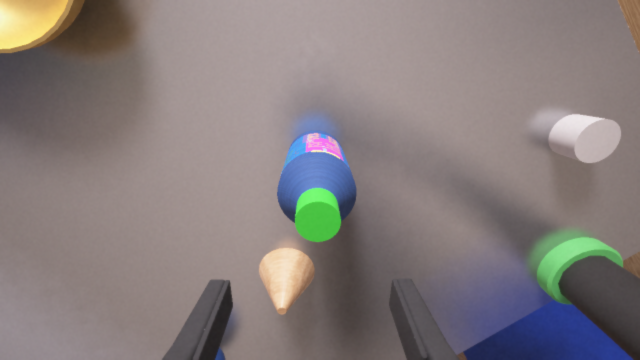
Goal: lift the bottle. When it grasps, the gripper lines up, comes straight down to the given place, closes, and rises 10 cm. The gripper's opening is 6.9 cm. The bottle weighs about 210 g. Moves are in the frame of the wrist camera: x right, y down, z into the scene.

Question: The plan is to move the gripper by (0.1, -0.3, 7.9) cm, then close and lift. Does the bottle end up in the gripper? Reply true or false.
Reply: false

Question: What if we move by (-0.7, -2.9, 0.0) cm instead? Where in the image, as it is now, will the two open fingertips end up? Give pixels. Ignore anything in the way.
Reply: (216, 226) and (375, 226)

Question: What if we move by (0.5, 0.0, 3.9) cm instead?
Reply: (262, 265) and (382, 264)

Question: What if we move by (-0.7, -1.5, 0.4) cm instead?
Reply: (219, 256) and (373, 256)

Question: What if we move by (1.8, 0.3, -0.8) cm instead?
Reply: (270, 308) and (439, 306)
